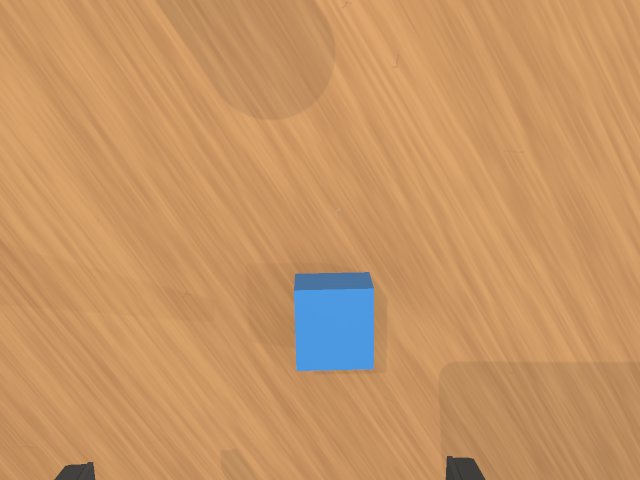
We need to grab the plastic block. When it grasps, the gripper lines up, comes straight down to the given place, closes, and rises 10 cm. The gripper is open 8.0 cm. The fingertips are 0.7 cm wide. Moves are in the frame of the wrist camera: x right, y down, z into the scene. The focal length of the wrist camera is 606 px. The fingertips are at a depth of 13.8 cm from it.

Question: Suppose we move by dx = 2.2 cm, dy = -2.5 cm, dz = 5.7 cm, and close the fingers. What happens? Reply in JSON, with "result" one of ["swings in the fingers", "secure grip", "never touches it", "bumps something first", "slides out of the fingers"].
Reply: {"result": "secure grip"}
